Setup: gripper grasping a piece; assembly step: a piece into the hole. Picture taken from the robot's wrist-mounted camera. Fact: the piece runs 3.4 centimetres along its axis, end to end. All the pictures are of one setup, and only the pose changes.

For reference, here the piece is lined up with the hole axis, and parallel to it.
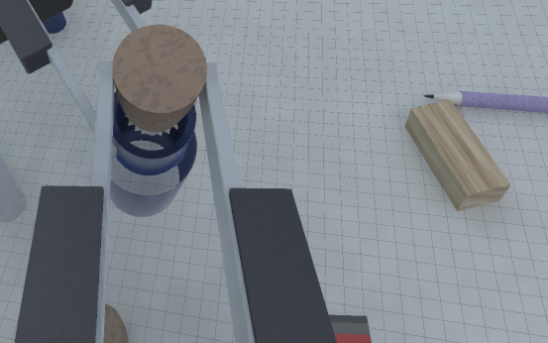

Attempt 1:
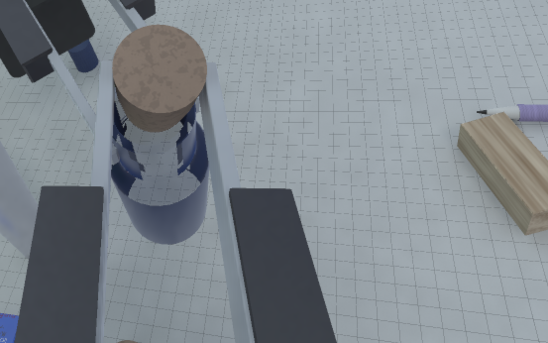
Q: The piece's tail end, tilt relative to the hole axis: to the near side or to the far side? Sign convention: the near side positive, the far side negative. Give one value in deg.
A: +7.5
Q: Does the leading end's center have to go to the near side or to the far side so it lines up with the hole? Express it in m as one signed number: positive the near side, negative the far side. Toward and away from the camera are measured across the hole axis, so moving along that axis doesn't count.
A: -0.001
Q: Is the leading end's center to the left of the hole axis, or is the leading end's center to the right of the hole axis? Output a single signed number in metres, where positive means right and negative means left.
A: +0.002
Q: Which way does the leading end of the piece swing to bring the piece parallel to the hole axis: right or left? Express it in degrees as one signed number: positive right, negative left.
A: +5.5
